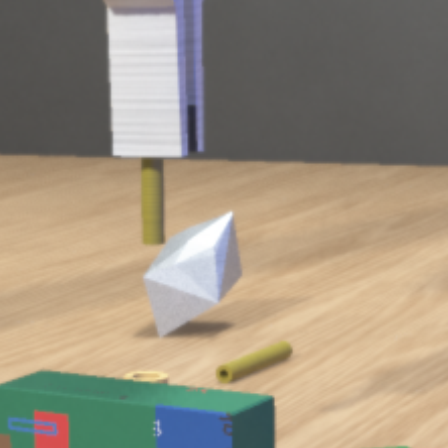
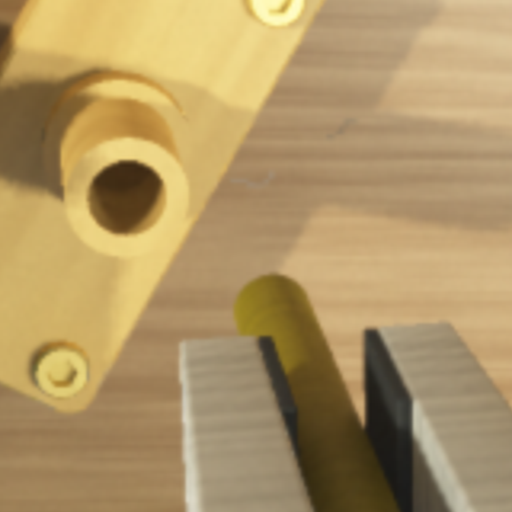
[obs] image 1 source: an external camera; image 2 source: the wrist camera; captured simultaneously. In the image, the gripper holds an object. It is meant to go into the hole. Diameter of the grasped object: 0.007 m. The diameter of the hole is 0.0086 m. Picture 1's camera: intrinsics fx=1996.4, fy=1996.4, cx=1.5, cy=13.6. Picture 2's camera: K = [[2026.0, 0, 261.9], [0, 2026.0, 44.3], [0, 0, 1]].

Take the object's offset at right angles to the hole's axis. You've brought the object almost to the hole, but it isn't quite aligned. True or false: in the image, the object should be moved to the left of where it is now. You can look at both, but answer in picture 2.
True

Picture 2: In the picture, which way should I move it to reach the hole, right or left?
left
